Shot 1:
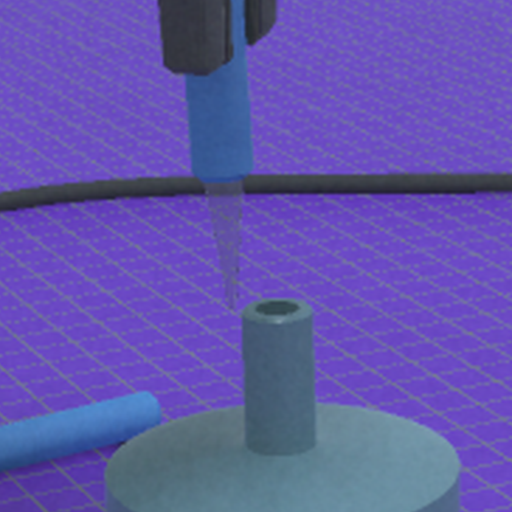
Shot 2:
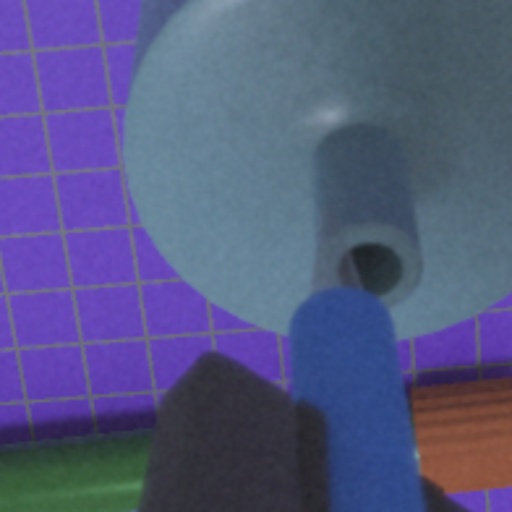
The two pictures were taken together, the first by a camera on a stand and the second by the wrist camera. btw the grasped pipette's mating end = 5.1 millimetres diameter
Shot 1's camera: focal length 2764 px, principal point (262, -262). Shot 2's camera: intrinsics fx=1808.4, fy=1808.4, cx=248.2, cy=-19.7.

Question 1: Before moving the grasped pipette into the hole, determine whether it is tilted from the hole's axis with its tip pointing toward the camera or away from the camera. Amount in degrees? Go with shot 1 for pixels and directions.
1 deg toward
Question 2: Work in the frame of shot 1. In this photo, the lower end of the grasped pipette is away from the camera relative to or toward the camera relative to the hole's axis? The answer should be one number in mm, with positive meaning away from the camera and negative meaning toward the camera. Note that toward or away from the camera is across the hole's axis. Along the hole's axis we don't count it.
-6.0
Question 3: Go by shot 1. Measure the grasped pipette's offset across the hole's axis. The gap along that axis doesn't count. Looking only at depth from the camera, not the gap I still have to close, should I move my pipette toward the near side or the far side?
Toward the far side.
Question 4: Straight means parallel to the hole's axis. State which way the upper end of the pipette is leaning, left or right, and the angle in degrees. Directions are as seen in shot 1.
Left, 2 degrees
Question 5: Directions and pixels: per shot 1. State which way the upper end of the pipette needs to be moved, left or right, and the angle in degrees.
Right, 2 degrees
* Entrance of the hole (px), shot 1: (277, 308)
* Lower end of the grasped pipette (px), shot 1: (232, 308)
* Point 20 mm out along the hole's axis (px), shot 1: (272, 154)
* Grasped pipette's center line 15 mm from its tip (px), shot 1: (224, 191)
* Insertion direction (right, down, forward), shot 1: [0.03, 0.99, 0.12]
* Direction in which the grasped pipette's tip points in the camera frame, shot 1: [0.07, 0.99, 0.10]
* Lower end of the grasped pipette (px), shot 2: (327, 211)
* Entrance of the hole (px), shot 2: (370, 270)
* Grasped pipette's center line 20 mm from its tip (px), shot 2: (343, 349)
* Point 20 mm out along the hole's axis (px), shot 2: (384, 417)
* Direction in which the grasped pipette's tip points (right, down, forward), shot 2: [-0.02, -0.39, 0.92]
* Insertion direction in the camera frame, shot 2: [0.01, -0.41, 0.91]
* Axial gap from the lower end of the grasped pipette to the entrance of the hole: 2.2 mm
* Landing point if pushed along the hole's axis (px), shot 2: (326, 197)
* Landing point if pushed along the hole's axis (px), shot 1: (233, 325)
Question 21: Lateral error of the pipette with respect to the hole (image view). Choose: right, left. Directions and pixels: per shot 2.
Left
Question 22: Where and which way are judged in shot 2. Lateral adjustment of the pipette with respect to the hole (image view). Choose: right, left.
Right
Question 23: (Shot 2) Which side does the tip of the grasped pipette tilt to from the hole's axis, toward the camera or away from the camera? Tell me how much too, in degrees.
1 deg away
